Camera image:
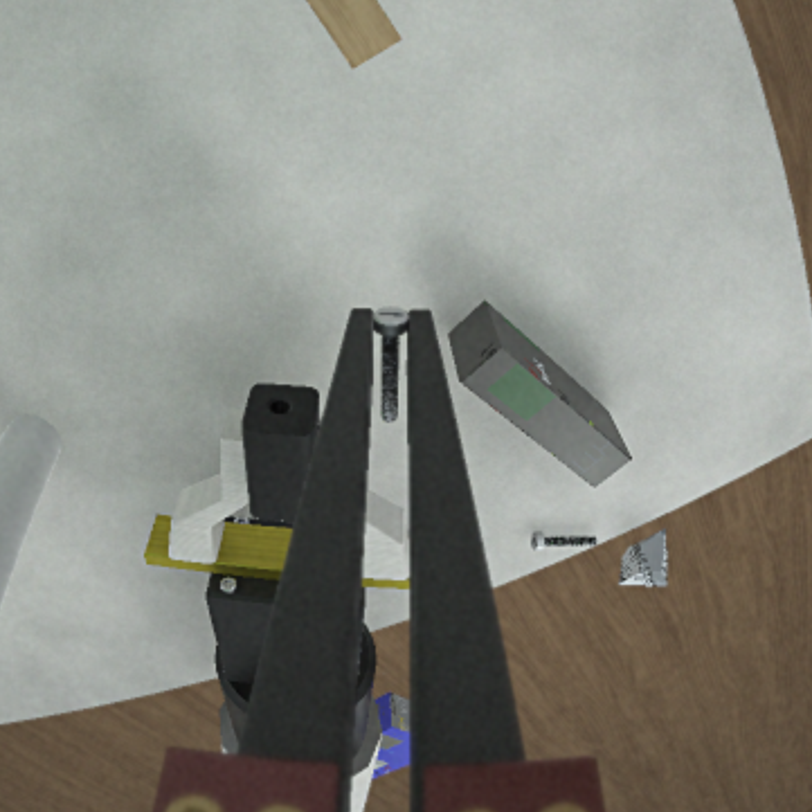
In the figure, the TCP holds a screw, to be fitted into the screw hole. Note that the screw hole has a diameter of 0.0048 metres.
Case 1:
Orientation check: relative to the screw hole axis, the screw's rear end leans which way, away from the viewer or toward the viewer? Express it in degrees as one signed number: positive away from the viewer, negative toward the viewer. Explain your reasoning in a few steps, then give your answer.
If it were straight, the screw would be seen about 48° from end-on
It's seen about 52° from end-on
Its rear end leans 52 - 48 = 4° away from the viewer, so its leading end points toward the viewer
Answer: 4
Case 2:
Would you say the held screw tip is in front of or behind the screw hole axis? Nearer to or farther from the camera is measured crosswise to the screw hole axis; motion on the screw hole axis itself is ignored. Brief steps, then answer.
Leading end at [389, 417], screw hole at [279, 405]
Gap along the axis ≈ 0.3 mm
Pushed straight in, it lands at [389, 418]
Its miss has a component of 9.7 px toward the viewer
Scale that way ≈ 2.88 px/mm
Offset = 9.7 / 2.88 = 3.4 mm
Answer: in front
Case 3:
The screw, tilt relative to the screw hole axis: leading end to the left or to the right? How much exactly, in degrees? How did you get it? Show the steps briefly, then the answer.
Leading end at [389, 417]
20 mm back along its center line: [390, 343]
If it were straight, that would be at [396, 347]
The difference has a component of 5.5 px to the left
At about 4.69 px/mm, that's 5.5 / 4.69 = 1.2 mm
Its rear end leans asin(1.2 / 20) = 3° that way, so its leading end points to the right
Answer: right, 3 deg
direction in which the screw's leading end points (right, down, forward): [0.00, 0.85, 0.53]
